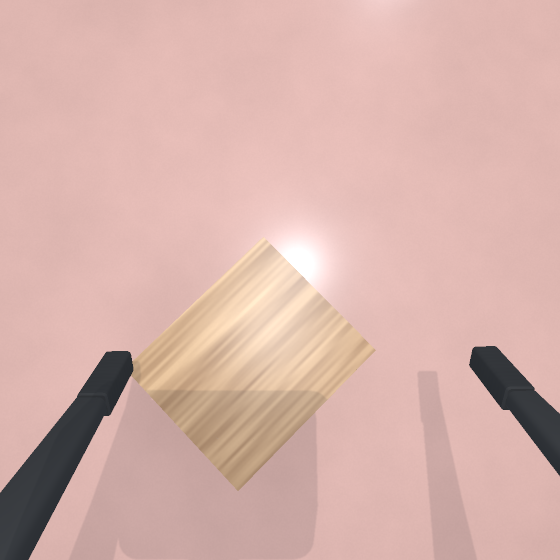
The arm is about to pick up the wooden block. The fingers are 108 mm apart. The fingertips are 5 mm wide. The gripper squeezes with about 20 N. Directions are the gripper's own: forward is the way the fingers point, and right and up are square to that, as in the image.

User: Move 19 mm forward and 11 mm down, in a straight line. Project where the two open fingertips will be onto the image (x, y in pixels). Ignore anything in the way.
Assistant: [152, 356] and [442, 352]

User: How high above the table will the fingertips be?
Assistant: 33 mm

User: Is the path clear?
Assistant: No.
